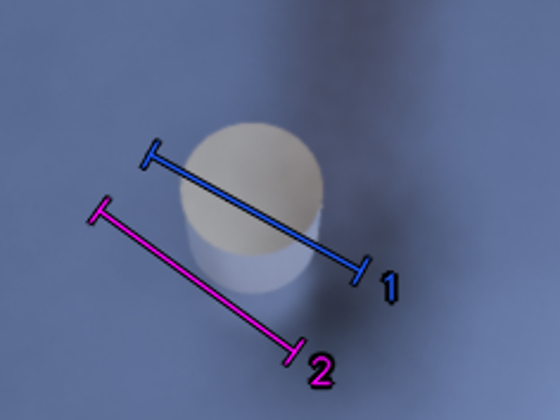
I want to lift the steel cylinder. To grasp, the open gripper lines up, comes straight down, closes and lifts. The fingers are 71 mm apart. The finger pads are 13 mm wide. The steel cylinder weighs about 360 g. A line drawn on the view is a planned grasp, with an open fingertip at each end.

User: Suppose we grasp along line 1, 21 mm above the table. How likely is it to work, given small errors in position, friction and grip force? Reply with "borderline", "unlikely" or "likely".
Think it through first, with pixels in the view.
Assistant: Open fingertips: (150, 154) and (360, 271)
Way in: clear.
The fingers overlap it by 16 mm from their tips.
Width at the pads: 39 mm
Once gripped, the pads press on it head-on.
Weight: about 360 g
Center of mass: (252, 210), 1 mm horizontally from the middle of where it's gripped
The pads can hold that.
Answer: likely
